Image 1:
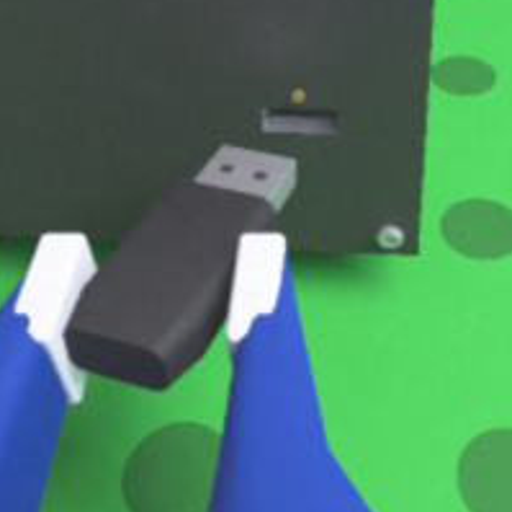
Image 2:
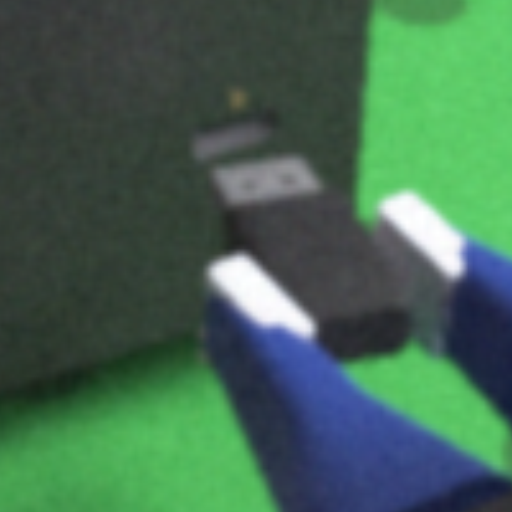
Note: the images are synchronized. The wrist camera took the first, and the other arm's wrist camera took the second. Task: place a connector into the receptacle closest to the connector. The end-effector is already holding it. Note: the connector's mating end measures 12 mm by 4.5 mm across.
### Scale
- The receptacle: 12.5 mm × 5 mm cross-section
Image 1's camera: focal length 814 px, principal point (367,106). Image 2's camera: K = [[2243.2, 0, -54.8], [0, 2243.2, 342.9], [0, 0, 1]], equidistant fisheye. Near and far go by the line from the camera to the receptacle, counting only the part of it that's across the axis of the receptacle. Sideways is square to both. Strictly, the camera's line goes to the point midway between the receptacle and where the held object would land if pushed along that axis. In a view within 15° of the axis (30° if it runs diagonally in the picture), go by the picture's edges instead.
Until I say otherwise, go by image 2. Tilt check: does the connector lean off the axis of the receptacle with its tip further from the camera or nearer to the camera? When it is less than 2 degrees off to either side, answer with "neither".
further
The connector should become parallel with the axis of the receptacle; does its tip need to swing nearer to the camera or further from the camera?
nearer
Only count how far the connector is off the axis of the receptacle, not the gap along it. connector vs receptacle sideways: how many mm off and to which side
2.4 mm, left
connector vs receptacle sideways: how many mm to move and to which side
2.4 mm, right
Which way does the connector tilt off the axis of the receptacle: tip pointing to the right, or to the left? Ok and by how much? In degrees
5.9 degrees right
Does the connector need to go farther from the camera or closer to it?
Farther from the camera, by 4.1 mm.
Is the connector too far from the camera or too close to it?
Too close to the camera, by 4.1 mm.
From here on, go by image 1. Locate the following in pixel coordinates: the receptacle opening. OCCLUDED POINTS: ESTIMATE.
(299,121)
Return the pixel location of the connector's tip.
(259,163)
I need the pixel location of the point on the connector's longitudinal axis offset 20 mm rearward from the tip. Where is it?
(198,246)
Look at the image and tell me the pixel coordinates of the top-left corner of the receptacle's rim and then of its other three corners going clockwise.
(261,107), (337,111), (337,134), (263,131)
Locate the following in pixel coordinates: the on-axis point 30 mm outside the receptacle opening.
(271,262)
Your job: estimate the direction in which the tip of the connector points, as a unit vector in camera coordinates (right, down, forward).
[0.29, -0.48, 0.82]
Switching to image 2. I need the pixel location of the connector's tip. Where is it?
(255,178)
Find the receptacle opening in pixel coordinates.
(235,132)
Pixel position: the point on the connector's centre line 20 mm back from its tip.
(303,253)
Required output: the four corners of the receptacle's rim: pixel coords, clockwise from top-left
(195,129), (276,105), (274,135), (194,159)
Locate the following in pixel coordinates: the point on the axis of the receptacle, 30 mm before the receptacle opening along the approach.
(355,255)
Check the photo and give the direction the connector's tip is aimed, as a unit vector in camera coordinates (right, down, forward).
[-0.17, -0.51, 0.84]
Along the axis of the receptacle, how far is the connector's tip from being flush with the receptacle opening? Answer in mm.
12.6 mm
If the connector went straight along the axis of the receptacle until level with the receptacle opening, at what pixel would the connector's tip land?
(207,129)
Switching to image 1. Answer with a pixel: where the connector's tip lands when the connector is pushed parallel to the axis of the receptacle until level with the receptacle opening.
(272,111)
